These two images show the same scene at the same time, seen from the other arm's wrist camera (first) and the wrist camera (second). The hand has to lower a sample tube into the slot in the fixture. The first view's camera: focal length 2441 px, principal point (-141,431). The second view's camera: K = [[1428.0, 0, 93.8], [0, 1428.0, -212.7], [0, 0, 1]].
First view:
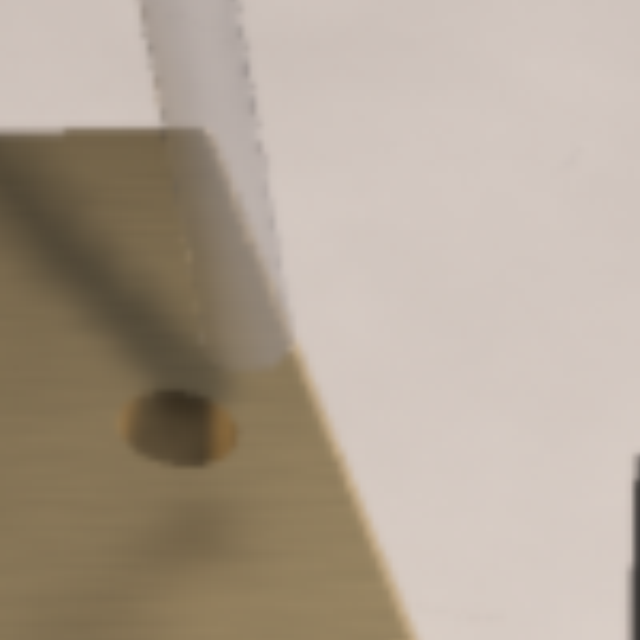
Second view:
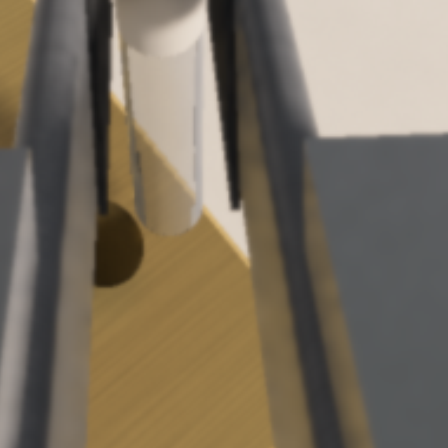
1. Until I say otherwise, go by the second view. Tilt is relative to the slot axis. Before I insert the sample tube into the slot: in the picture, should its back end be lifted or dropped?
Lifted
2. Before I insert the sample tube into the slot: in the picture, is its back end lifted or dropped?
Dropped
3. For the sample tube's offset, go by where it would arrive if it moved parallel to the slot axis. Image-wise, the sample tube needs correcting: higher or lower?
Lower
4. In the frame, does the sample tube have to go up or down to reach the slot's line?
It has to go down in the frame.
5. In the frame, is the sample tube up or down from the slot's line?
It's up from the line in the frame.
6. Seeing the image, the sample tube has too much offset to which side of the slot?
The right
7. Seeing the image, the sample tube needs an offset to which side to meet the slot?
The left
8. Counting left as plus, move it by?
6 mm
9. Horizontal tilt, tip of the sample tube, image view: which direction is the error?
Right
